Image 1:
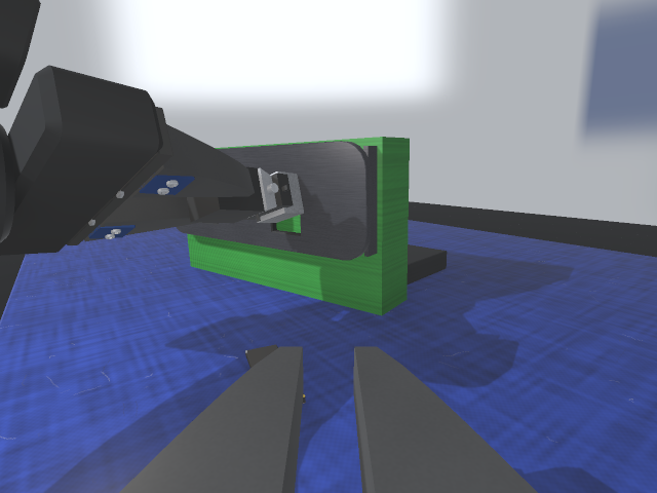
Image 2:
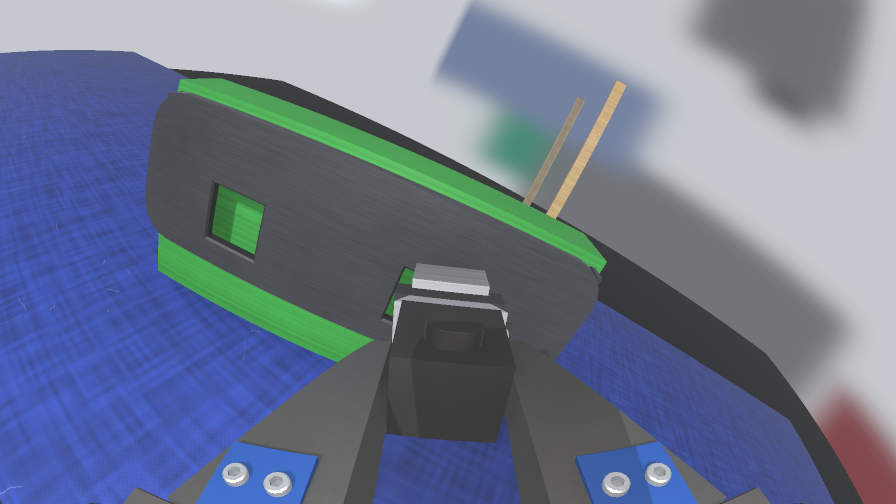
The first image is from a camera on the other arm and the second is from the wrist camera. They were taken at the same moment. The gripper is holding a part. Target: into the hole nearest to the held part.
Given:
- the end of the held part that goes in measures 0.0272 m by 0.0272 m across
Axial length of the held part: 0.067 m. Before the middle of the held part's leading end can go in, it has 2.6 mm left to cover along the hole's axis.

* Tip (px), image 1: [287, 199]
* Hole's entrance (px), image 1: [284, 213]
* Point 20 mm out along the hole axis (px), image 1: [263, 217]
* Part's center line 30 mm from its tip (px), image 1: [253, 197]
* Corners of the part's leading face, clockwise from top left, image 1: [271, 186], [297, 175], [304, 212], [278, 221]
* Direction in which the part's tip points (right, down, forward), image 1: [0.63, -0.05, 0.78]
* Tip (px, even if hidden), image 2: [446, 297]
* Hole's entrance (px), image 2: [423, 307]
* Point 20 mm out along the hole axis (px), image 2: [418, 335]
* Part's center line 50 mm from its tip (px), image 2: [446, 366]
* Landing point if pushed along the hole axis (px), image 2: [447, 293]
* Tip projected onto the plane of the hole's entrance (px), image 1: [290, 198]
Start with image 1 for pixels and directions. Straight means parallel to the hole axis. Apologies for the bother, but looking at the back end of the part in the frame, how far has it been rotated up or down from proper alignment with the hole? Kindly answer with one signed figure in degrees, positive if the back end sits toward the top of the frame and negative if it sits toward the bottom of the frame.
+8°
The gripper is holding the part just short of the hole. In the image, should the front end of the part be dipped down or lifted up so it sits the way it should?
up
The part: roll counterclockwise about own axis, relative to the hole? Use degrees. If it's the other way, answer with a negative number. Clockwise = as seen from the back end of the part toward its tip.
18
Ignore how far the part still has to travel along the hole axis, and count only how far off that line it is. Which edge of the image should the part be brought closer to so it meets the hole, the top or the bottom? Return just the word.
bottom
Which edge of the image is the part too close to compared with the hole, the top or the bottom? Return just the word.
top
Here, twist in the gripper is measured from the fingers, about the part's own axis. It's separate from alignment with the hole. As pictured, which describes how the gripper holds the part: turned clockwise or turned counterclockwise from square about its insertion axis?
It's held turned clockwise from square.
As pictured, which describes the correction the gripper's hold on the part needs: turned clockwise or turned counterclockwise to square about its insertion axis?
It needs to be turned counterclockwise.
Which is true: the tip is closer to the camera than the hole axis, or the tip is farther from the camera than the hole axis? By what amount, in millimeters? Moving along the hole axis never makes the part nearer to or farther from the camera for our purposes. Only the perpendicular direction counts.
Closer, 7.9 mm
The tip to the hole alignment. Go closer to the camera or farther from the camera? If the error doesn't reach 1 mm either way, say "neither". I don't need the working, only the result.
Farther
